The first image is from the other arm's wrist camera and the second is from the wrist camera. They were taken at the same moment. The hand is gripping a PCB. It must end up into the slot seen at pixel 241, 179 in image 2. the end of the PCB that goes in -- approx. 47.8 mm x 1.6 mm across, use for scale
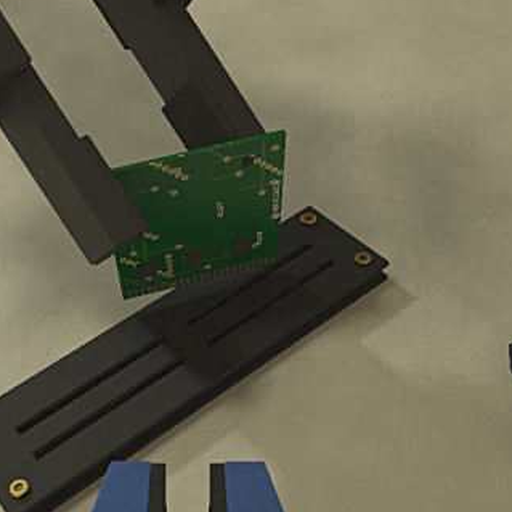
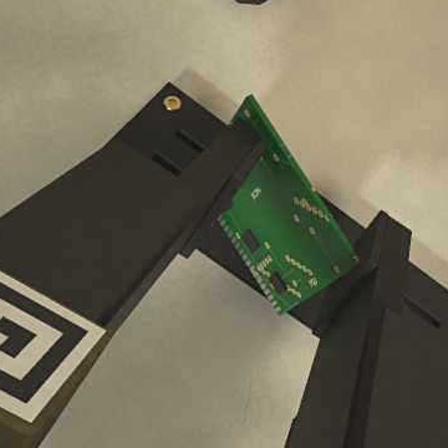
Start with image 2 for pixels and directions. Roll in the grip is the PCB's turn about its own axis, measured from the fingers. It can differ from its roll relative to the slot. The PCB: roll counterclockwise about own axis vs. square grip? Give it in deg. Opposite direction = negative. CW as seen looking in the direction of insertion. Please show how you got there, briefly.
Across its bottom, its midline runs from (195, 181) to (280, 313)
Square in the fingers, that would run from (168, 202) to (303, 288)
So it's rolled about 26° clockwise
Answer: -26
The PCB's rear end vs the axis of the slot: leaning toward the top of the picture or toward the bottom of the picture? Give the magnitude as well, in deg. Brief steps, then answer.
Bottom at (237, 246)
50 mm back along its center line: (298, 184)
If it were straight, that would be at (274, 203)
The difference has a component of 22.8 px toward the top of the picture
At about 4.08 px/mm, that's 22.8 / 4.08 = 5.6 mm
Its rear end leans asin(5.6 / 50) = 6° that way, so its bottom points toward the bottom of the picture
Answer: 6° up
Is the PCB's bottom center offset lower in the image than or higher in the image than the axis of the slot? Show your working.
Bottom at (237, 246), slot at (241, 179)
Gap along the axis ≈ 3.2 mm
Pushed straight in, it lands at (236, 248)
Its miss has a component of 69.7 px toward the bottom of the picture
Scale that way ≈ 3.18 px/mm
Offset = 69.7 / 3.18 = 21.9 mm
Answer: lower
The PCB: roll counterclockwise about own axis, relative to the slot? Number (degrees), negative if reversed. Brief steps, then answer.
Across its bottom, its midline runs from (195, 181) to (280, 313)
Matched to the slot, that would run from (171, 198) to (301, 293)
So it's rolled about 22° clockwise
Answer: -22
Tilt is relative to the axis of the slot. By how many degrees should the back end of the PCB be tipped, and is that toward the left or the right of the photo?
6°, toward the left.
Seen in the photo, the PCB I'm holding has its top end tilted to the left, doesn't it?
No
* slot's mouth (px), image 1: (271, 300)
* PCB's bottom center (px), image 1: (200, 279)
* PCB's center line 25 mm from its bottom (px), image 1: (197, 226)
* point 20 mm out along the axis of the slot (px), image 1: (269, 251)
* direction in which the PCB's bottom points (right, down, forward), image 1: [0.05, 0.60, 0.80]
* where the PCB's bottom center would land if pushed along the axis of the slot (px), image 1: (201, 286)
